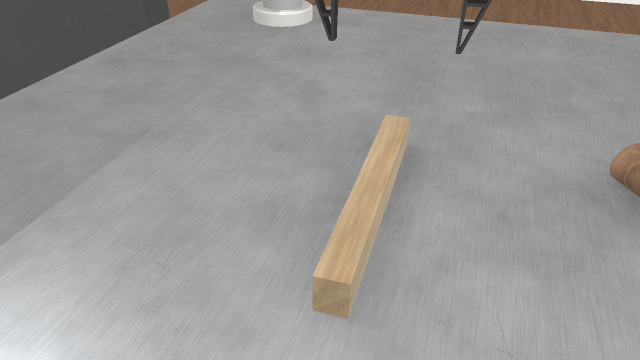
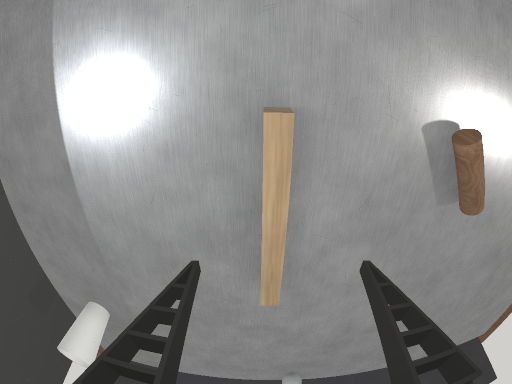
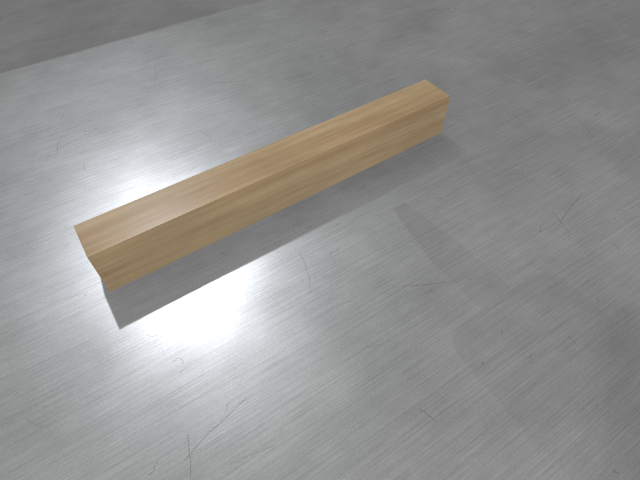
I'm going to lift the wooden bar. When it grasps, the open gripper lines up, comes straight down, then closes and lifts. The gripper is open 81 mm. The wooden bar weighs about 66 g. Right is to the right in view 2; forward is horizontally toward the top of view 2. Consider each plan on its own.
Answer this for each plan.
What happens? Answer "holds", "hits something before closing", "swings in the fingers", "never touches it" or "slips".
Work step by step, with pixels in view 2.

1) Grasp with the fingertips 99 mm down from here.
Open fingertips: (226, 179) and (322, 181)
Their height above the table: 7 mm
Way in: clear.
The fingers overlap it by 19 mm from their tips.
Width at the pads: 20 mm
Once gripped, the pads press on it head-on.
Weight: about 66 g
Center of mass: (273, 227), 43 mm horizontally from the middle of where it's gripped
The pads can hold that.
Answer: holds

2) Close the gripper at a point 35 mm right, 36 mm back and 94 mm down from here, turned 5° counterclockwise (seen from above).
Open fingertips: (267, 223) and (355, 216)
Their height above the table: 12 mm
Way in: a finger hits the wooden bar at (263, 229).
Answer: hits something before closing

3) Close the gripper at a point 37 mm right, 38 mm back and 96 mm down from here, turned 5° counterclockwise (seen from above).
Open fingertips: (269, 223) and (356, 217)
Their height above the table: 10 mm
Way in: a finger hits the wooden bar at (265, 231).
Answer: hits something before closing

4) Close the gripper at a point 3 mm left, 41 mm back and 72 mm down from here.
Open fingertips: (221, 238) and (318, 239)
Their height above the table: 33 mm
Way in: clear.
Between the pads: nothing. They close 7 mm short of it.
Answer: never touches it

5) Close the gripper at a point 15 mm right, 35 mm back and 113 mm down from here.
Open fingertips: (246, 206) and (329, 207)
Their height above the table: -8 mm
Way in: a finger hits the table at (334, 208).
Answer: hits something before closing
